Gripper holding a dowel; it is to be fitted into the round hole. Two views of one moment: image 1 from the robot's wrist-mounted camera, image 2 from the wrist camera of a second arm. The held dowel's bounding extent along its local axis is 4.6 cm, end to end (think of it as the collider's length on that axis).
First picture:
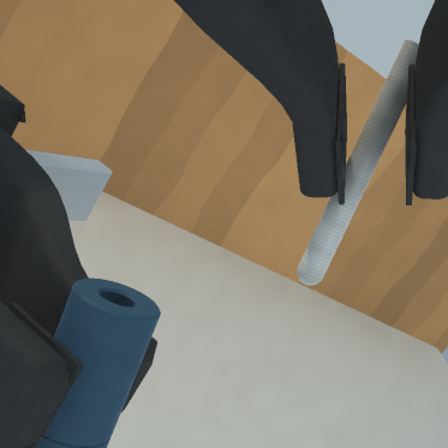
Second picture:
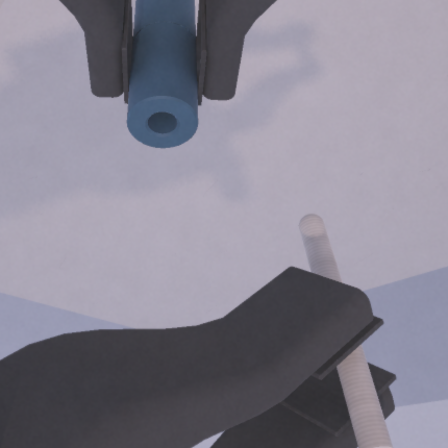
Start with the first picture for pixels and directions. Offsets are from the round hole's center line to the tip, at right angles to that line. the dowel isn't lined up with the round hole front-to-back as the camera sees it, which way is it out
back, away from the camera
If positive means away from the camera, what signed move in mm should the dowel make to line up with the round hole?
-18.8 mm
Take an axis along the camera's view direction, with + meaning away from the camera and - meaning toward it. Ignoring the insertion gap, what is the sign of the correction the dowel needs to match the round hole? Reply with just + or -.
-
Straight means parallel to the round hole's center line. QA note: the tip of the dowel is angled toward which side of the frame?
Left
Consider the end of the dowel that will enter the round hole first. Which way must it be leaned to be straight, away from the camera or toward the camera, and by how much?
Away from the camera, 5.1°
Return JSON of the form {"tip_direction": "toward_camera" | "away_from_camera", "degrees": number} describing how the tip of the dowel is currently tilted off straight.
{"tip_direction": "toward_camera", "degrees": 5.1}
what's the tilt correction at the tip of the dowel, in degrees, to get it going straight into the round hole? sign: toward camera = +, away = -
-5.1°
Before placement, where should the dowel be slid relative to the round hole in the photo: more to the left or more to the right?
It should be slid more to the left.
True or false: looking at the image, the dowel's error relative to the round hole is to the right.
True
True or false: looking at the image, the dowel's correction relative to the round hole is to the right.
False
